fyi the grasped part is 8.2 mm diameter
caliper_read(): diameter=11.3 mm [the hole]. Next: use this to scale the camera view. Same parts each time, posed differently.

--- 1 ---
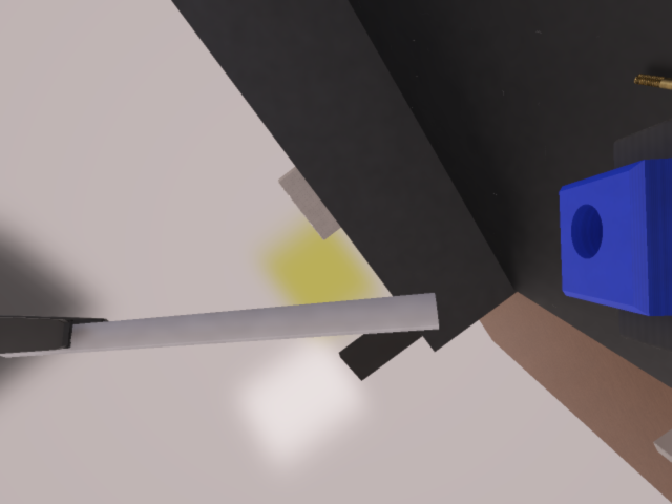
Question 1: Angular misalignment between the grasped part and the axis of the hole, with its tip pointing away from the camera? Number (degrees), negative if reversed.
-8

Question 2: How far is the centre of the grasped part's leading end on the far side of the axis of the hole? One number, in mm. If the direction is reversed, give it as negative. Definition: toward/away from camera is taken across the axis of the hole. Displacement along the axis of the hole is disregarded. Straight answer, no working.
7

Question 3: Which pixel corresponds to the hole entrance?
[585, 231]

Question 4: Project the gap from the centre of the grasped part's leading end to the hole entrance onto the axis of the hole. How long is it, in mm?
30 mm

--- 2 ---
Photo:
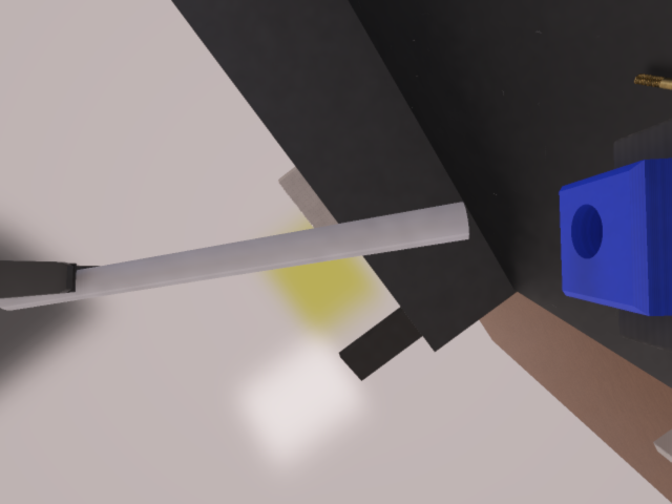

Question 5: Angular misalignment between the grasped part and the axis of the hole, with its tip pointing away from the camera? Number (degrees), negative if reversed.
-6

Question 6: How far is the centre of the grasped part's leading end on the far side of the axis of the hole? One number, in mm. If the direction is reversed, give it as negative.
2

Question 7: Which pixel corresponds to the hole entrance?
[585, 231]

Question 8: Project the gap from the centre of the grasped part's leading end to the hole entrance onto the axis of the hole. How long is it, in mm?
23 mm

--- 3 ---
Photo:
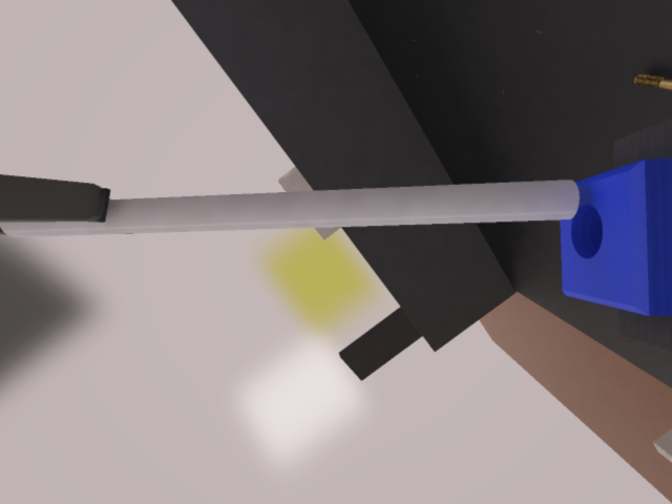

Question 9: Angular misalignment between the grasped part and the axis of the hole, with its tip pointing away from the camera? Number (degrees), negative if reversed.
0

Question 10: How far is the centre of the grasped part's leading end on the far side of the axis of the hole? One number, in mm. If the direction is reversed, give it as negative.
2

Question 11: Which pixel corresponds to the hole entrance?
[585, 231]

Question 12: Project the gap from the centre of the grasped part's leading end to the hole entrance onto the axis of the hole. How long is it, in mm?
3 mm

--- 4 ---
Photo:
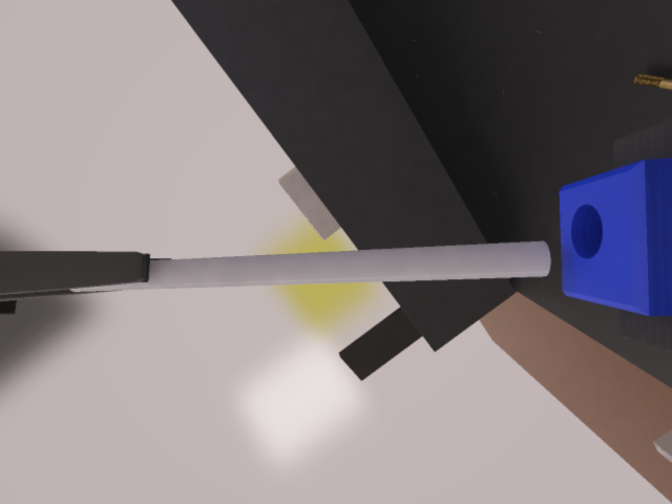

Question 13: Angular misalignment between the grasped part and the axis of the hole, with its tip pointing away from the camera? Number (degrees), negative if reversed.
-5

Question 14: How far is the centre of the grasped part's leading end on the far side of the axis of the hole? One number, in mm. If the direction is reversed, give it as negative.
10

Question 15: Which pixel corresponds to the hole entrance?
[585, 231]

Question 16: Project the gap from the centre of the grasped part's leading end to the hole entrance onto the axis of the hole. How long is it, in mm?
4 mm

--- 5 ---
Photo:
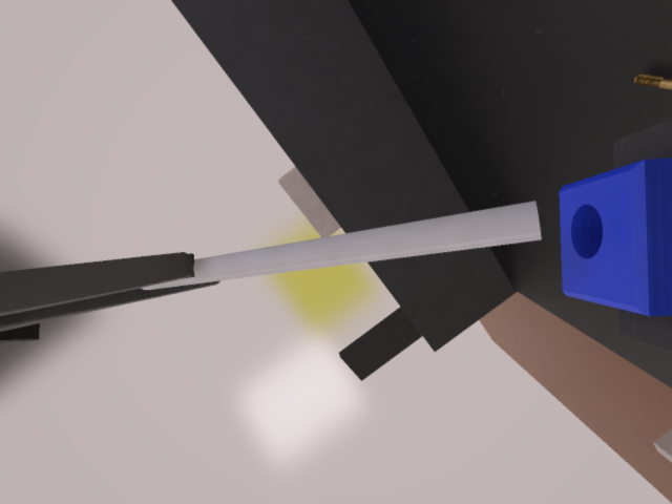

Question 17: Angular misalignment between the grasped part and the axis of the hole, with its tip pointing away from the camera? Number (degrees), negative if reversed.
-22

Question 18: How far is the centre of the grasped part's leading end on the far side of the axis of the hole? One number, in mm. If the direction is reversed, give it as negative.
1

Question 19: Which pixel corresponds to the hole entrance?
[585, 231]

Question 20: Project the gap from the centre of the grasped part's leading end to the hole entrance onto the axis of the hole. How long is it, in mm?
9 mm

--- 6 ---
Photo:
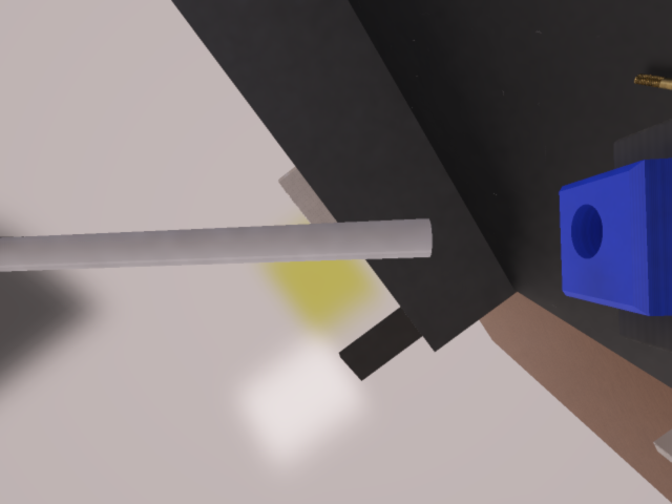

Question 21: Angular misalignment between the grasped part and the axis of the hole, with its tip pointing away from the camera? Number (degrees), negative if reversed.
0

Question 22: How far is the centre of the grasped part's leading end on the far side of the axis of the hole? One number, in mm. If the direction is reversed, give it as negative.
0

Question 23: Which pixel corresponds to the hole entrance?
[585, 231]

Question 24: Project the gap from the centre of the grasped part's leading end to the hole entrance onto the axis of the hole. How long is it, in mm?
32 mm

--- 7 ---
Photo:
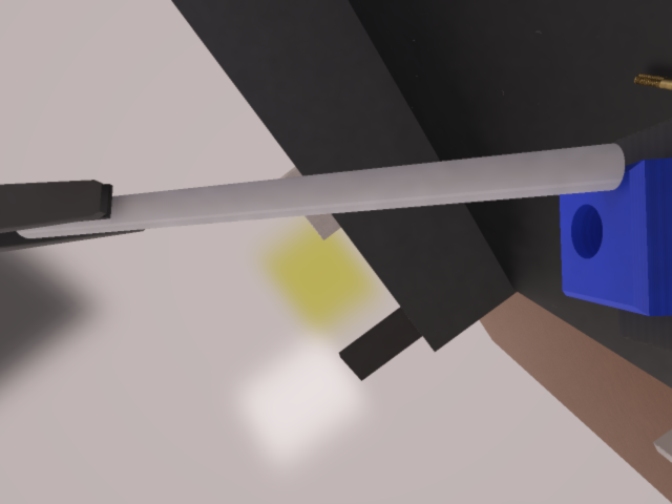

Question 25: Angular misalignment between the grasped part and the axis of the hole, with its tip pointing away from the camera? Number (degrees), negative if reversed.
-5

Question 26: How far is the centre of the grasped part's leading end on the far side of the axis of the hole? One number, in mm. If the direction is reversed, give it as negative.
-9

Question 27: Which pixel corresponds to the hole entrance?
[585, 231]

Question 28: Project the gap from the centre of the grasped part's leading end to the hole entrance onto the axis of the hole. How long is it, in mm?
1 mm

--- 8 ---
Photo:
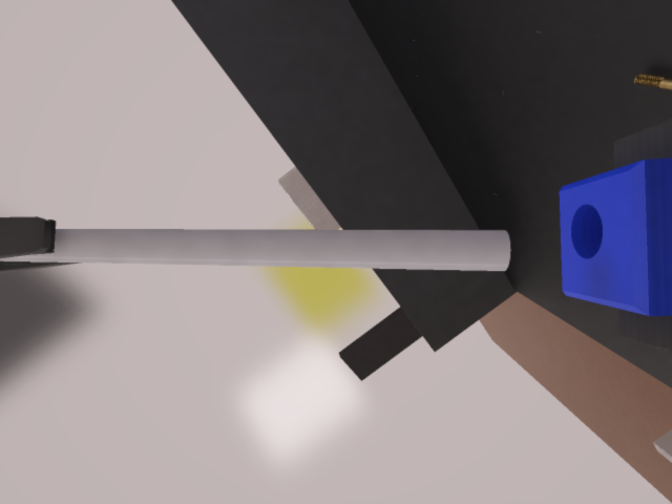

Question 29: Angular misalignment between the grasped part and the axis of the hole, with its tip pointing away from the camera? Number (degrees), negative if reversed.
-3

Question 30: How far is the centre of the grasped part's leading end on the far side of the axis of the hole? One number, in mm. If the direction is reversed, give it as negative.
-3

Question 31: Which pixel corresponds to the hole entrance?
[585, 231]

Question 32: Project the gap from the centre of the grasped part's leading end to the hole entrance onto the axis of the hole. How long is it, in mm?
17 mm
